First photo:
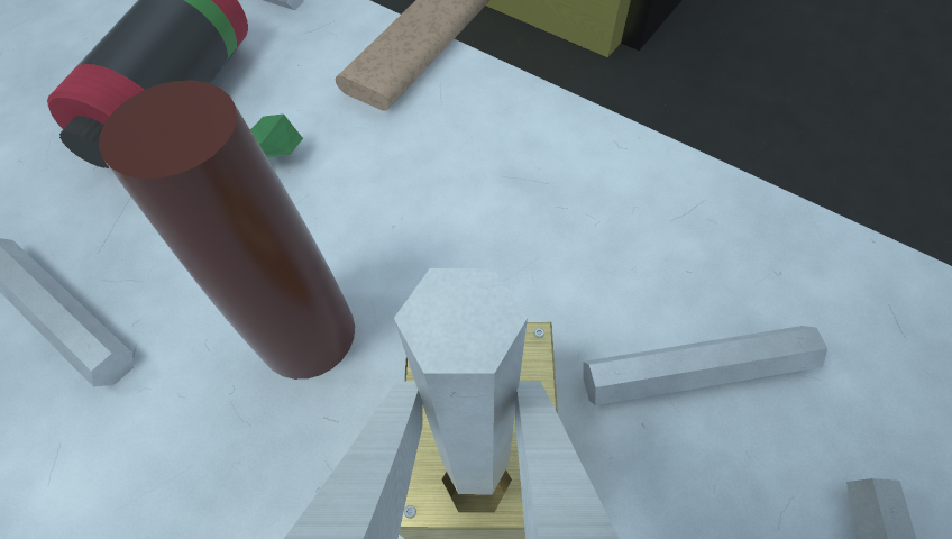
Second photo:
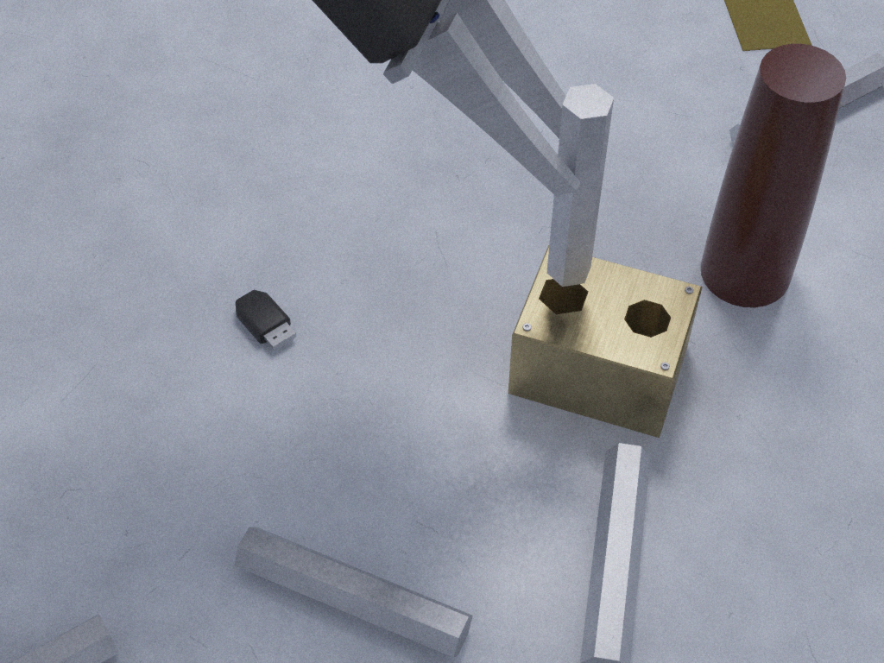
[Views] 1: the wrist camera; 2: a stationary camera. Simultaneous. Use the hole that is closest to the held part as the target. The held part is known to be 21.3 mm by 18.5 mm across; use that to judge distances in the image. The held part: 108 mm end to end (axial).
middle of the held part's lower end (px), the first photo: [475, 464]
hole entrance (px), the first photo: [476, 479]
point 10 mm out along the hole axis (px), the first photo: [476, 473]
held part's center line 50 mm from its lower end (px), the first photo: [471, 420]
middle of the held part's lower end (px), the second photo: [568, 269]
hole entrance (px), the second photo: [563, 295]
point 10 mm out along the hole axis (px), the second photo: [565, 282]
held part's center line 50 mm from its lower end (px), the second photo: [577, 197]
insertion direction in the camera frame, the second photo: [0.00, 0.59, 0.80]
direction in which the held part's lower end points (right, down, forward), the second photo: [0.00, 0.59, 0.80]
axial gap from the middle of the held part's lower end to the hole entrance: 19.8 mm
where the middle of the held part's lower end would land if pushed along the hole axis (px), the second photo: [565, 295]
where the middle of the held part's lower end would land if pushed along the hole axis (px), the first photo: [477, 476]
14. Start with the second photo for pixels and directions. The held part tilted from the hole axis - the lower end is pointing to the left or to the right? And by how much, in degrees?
right, 0.2°
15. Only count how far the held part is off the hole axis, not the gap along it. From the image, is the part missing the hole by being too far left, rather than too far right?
No
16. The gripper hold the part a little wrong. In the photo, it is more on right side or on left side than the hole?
Right side
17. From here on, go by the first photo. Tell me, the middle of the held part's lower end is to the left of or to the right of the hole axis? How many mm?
right, 0.1 mm
